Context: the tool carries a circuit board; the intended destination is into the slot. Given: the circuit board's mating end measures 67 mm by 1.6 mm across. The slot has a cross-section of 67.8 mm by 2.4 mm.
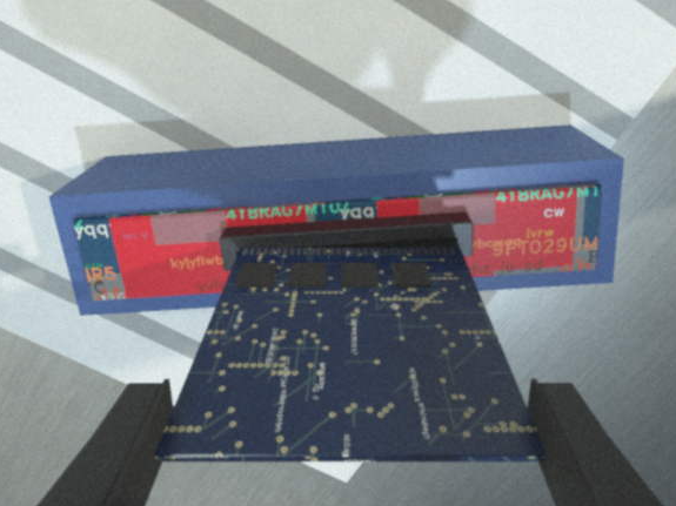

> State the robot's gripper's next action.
Turn the circuit board 4.1 degrees counterclockwise, as seen from its rear end. Shift the circuit board 1 mm left and 1 mm to the near side. Then guide it straight in.
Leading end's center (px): [350, 249]
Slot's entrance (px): [346, 247]
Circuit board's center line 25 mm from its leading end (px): [350, 302]
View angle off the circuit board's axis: 31.0 degrees
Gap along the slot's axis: 0 mm
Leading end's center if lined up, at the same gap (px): [346, 247]
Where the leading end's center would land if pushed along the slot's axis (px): [350, 249]
